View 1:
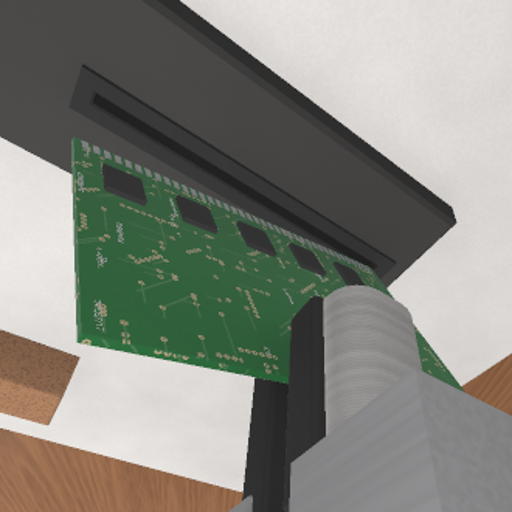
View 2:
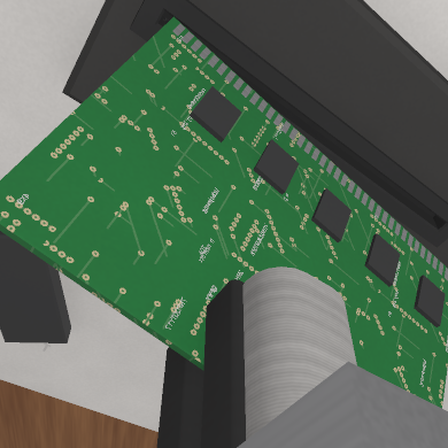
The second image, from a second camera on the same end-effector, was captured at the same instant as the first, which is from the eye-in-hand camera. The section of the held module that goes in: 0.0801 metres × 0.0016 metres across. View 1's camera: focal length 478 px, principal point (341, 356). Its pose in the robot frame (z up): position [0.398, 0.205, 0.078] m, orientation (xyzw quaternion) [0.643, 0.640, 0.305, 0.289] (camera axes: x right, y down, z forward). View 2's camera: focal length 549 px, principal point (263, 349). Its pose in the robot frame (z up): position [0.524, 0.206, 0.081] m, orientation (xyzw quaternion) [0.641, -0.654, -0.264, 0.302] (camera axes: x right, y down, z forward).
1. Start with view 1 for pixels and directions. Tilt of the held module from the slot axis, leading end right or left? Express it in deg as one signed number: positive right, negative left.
-19
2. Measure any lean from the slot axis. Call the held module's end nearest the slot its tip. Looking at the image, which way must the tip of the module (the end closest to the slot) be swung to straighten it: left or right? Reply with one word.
right
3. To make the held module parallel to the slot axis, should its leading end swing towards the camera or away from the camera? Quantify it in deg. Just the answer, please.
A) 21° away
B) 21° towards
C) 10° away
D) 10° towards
D
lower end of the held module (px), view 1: (252, 218)
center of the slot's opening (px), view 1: (256, 196)
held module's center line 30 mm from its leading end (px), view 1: (290, 288)
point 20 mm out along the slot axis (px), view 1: (247, 243)
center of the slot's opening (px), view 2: (324, 139)
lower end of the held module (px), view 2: (329, 163)
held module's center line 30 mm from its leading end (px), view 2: (290, 255)
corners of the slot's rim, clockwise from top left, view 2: (169, 15), (444, 222), (436, 229), (162, 27)
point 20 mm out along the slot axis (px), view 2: (337, 187)
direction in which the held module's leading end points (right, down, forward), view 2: [0.30, -0.74, 0.60]
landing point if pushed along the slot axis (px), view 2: (323, 140)
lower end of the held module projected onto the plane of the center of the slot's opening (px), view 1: (256, 195)
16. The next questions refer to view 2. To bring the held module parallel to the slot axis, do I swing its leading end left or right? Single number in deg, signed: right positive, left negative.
-21
